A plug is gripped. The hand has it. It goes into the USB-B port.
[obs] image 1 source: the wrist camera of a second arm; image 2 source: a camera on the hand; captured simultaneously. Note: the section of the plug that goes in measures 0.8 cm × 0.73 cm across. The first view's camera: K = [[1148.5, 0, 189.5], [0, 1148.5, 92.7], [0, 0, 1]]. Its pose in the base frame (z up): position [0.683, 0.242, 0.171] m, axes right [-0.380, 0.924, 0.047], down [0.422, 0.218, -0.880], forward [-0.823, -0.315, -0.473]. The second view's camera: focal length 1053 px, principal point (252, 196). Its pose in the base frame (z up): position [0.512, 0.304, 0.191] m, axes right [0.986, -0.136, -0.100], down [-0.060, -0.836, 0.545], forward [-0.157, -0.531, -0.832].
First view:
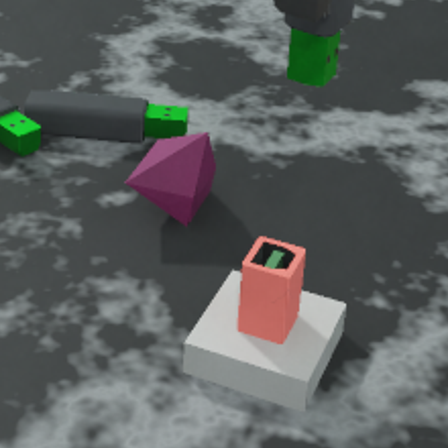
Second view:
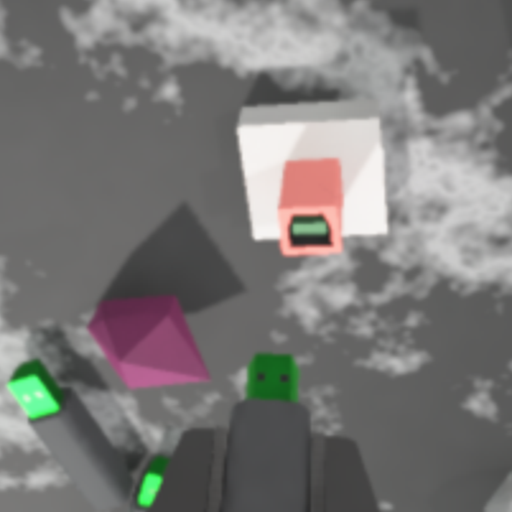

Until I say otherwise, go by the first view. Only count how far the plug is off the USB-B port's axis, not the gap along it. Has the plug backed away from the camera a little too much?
Yes
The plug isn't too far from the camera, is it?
Yes, it is.
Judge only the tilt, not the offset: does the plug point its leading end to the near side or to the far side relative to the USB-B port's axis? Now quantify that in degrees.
far side, 3 deg
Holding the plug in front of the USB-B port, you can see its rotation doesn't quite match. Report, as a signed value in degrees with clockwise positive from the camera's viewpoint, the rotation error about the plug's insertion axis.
+9 degrees
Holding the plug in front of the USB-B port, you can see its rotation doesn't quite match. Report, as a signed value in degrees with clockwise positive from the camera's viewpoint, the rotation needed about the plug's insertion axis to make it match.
-9 degrees
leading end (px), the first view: (312, 76)
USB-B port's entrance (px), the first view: (274, 256)
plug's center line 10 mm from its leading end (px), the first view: (317, 30)
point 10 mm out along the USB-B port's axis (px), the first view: (278, 217)
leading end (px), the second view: (273, 370)
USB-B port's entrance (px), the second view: (309, 230)
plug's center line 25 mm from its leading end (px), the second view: (266, 493)
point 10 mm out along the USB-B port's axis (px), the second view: (306, 262)
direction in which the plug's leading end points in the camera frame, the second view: [0.05, -0.54, 0.84]
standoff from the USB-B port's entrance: 42.4 mm
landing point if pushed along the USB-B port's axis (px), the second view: (291, 218)
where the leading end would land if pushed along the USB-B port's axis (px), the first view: (293, 252)
